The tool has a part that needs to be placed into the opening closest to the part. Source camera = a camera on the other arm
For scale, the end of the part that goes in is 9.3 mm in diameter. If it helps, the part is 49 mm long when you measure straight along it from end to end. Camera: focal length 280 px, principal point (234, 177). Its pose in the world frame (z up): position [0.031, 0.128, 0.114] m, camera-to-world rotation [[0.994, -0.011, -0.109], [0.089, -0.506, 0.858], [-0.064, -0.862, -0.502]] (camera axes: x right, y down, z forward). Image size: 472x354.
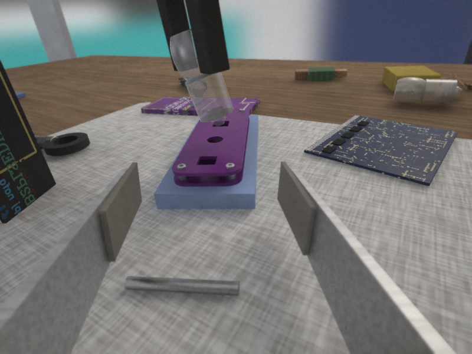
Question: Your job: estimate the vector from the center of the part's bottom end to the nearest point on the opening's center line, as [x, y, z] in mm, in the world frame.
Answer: [-4.7, 3.9, 0.0]
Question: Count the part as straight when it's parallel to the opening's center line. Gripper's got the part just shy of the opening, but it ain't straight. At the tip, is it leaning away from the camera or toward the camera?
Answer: Toward
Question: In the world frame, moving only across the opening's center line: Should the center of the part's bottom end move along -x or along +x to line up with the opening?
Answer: -x
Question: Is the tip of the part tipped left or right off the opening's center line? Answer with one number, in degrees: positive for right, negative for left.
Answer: 15
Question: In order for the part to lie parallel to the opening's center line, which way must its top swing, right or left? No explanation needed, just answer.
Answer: Right
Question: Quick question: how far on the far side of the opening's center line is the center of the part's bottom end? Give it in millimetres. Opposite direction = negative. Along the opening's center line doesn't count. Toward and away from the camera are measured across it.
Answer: -4.7
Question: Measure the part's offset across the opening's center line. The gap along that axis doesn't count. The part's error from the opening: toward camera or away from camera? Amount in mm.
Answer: Toward camera, 4.7 mm.
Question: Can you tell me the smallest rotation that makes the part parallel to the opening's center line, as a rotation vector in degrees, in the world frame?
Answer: [1, 15, 0]
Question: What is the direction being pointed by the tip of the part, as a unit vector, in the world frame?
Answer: [0.26, -0.02, -0.97]
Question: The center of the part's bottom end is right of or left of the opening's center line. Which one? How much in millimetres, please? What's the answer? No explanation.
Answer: Right, 3.9 mm
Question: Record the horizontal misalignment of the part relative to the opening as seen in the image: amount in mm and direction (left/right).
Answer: 3.9 mm right
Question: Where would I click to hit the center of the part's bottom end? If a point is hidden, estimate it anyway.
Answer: (220, 124)
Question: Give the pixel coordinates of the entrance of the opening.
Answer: (215, 139)
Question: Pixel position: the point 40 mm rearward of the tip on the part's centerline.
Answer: (193, 50)
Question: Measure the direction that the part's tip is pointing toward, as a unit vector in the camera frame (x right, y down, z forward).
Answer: [0.32, 0.84, 0.44]
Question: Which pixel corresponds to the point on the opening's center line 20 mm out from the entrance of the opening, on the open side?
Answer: (211, 106)
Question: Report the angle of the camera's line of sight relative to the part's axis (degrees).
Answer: 75 degrees
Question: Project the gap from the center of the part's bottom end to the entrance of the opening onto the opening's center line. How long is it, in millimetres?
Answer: 10.7 mm
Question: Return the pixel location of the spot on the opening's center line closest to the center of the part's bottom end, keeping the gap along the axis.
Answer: (213, 122)
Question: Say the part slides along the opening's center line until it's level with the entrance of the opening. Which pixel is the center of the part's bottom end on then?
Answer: (222, 141)
